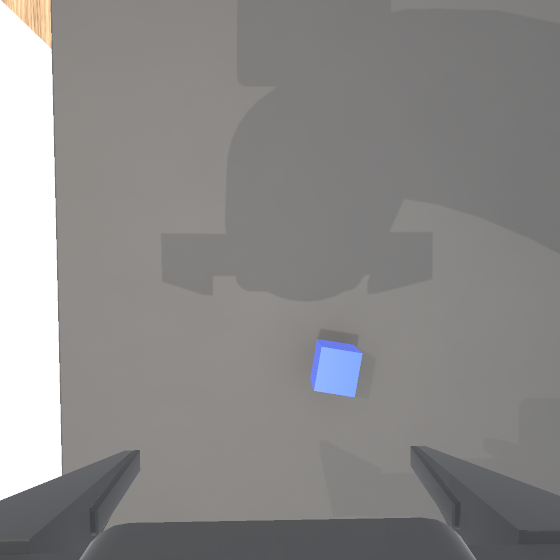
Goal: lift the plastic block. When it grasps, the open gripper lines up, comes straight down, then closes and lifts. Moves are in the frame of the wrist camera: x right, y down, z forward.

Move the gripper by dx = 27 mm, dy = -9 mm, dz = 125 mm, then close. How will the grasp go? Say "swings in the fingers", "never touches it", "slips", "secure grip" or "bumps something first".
secure grip

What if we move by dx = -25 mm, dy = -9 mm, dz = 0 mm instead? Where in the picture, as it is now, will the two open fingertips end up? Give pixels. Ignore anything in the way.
[59, 432] and [329, 428]

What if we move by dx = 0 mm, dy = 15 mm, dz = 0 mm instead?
[140, 507] and [409, 502]

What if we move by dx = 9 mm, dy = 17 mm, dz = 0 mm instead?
[168, 513] and [437, 508]

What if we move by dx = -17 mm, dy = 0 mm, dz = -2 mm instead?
[81, 462] and [355, 458]
